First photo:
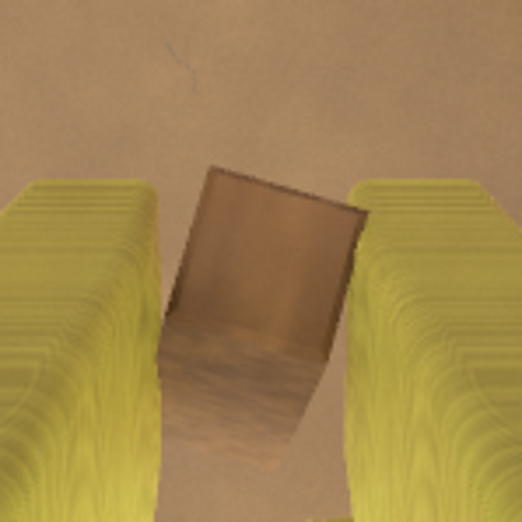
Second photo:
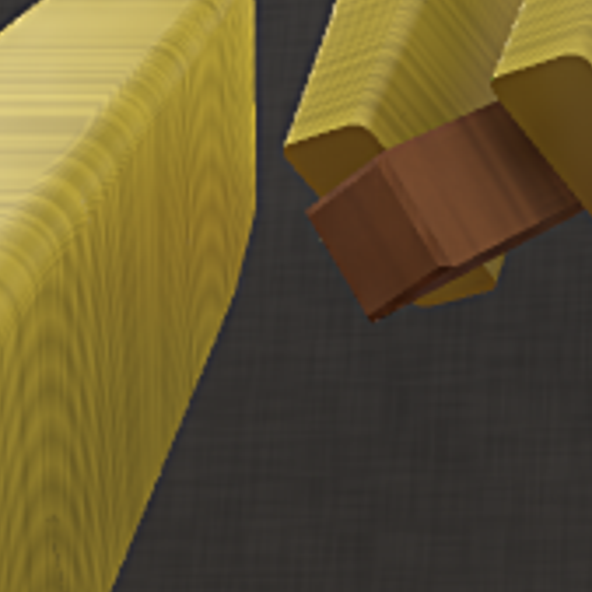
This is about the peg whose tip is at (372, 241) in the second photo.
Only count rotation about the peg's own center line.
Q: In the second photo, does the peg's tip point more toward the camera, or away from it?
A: toward
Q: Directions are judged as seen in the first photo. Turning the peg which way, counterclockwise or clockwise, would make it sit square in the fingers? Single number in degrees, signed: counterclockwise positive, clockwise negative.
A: +15
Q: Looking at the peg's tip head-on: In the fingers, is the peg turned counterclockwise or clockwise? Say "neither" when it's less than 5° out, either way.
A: counterclockwise
